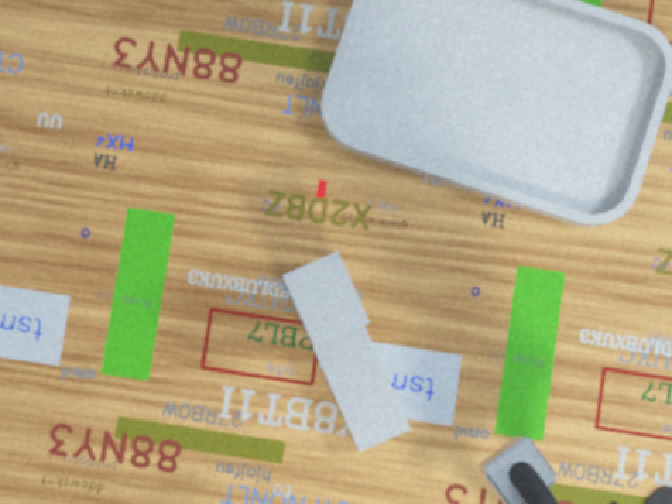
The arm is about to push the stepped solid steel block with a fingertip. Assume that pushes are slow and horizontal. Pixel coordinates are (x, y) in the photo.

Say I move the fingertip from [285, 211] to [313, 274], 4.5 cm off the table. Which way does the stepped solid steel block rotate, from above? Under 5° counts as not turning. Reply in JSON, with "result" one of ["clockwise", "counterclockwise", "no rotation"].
{"result": "no rotation"}
